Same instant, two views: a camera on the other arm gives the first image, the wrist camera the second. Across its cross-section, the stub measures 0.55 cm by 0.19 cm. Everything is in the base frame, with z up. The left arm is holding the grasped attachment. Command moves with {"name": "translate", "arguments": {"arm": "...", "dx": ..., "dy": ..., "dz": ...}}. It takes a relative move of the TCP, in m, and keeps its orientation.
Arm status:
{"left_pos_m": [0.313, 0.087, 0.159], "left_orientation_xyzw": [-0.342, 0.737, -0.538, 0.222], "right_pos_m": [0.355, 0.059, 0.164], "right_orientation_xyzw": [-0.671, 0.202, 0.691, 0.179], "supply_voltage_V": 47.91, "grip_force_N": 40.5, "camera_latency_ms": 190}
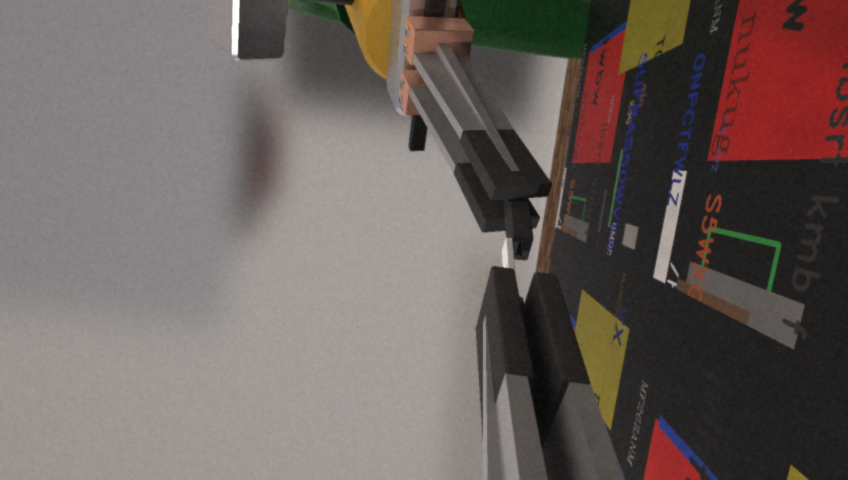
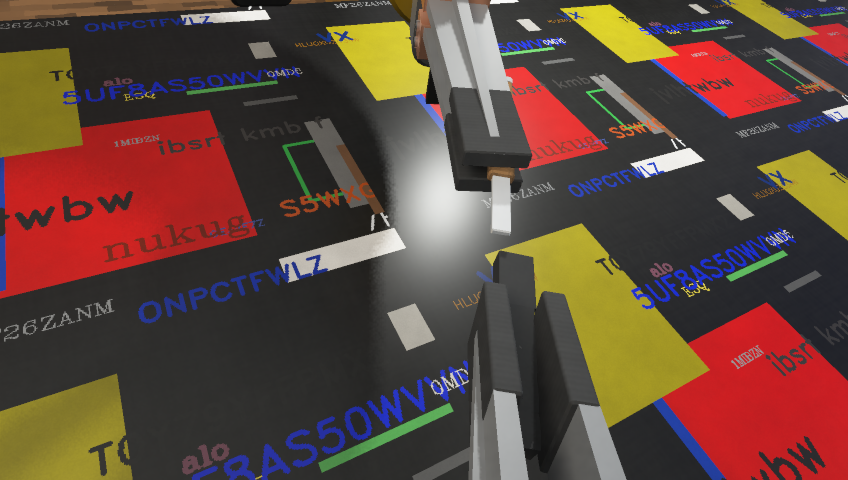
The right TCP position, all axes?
[0.355, 0.059, 0.164]
